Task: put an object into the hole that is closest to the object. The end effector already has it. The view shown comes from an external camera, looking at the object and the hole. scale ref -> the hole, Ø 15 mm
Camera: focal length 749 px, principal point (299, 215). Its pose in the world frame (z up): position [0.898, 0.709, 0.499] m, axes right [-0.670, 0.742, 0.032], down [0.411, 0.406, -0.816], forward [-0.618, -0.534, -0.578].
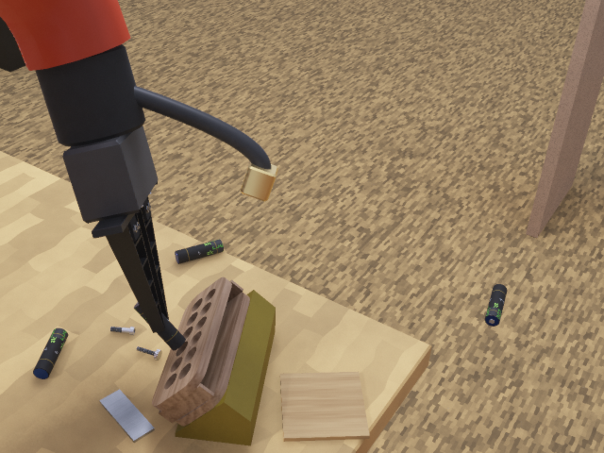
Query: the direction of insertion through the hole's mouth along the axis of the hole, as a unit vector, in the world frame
[-0.42, 0.60, -0.68]
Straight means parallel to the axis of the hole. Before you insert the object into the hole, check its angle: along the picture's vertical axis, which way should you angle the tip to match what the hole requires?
Up
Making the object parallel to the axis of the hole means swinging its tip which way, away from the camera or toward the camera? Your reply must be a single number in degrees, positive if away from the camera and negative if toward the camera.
2
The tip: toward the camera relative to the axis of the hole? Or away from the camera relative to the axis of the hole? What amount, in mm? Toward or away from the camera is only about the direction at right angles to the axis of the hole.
Hard to tell from this view: probably between 3 mm toward and 8 mm away. I'd look again from closer, or from another side.
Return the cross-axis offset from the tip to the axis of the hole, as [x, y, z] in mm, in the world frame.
[1.1, -0.1, -0.8]
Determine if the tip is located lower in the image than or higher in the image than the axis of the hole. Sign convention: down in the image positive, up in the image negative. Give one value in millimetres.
-1
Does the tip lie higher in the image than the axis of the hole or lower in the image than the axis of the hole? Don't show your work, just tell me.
higher
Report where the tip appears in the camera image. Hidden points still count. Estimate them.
(179, 344)
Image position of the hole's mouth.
(181, 348)
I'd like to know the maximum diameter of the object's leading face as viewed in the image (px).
17 px
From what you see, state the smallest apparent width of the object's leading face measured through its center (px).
5 px
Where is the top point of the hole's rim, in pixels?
(187, 341)
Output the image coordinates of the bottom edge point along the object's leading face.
(173, 350)
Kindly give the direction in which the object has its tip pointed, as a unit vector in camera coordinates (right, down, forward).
[0.61, 0.75, 0.25]
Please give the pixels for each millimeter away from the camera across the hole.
0.4
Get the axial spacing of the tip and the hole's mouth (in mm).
4 mm
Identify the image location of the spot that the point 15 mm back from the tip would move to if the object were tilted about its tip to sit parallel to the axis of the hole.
(165, 334)
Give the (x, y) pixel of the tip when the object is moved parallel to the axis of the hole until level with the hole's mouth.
(182, 347)
